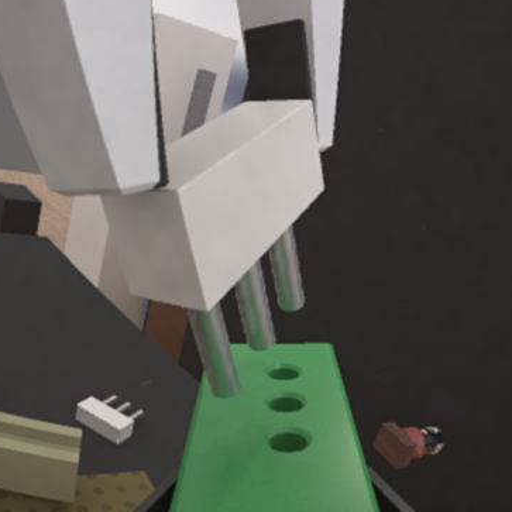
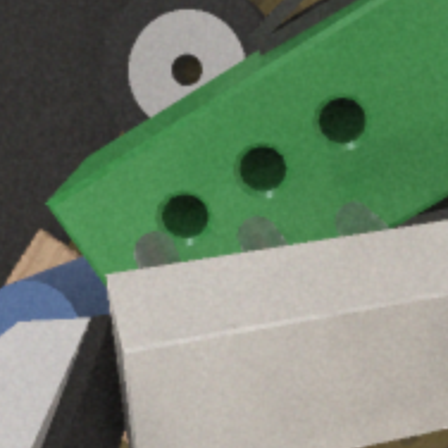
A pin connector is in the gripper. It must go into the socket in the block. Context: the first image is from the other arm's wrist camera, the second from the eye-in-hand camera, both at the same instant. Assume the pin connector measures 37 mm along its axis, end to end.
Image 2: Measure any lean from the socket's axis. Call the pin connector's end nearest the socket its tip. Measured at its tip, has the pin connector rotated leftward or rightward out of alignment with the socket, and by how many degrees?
Leftward, 17°
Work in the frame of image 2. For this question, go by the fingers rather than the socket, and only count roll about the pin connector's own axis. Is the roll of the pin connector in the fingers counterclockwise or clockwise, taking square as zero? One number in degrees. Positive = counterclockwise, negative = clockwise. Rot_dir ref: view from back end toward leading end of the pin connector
0
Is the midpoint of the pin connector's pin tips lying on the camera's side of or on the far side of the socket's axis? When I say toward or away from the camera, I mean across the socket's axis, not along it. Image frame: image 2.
far side
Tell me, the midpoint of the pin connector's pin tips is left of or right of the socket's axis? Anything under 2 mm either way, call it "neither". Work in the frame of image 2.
neither
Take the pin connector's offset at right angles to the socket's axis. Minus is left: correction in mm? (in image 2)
-1.3 mm
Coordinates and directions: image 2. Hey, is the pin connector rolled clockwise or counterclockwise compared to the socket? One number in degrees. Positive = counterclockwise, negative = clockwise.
-29
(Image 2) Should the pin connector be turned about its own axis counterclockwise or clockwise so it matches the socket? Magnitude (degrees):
counterclockwise, 29°
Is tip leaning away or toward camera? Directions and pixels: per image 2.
away
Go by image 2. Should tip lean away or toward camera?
toward
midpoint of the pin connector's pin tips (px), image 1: [261, 342]
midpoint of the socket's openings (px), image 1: [285, 401]
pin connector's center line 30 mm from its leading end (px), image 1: [227, 182]
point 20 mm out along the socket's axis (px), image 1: [286, 295]
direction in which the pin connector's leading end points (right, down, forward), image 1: [0.16, 0.93, 0.32]
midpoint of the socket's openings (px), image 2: [262, 170]
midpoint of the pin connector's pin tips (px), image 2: [256, 234]
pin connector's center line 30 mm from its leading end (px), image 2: [328, 344]
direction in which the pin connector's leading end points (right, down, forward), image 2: [-0.29, -0.20, 0.94]
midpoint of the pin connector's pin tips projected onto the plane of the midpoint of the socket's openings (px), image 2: [263, 206]
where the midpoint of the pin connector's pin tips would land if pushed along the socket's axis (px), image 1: [262, 395]
